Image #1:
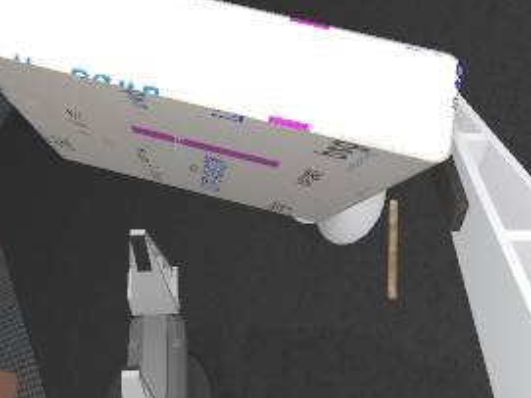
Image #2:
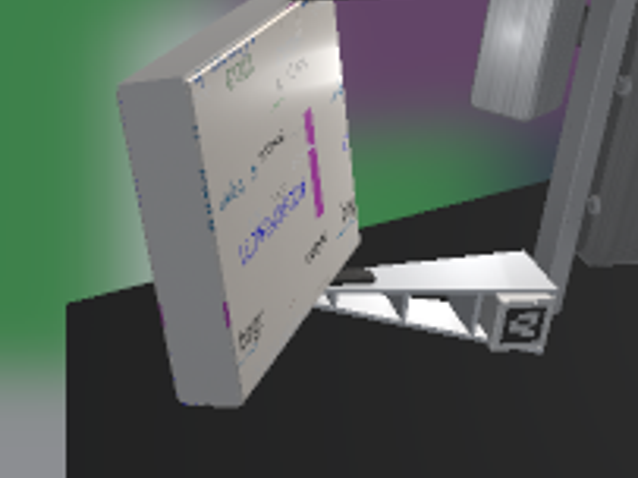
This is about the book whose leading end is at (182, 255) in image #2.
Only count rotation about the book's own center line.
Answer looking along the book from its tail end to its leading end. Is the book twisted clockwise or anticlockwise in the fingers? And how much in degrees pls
Clockwise, 13°

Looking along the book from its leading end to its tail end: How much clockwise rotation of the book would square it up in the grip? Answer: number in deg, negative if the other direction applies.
13

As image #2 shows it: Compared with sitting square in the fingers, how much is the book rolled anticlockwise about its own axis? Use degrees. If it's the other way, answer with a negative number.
13
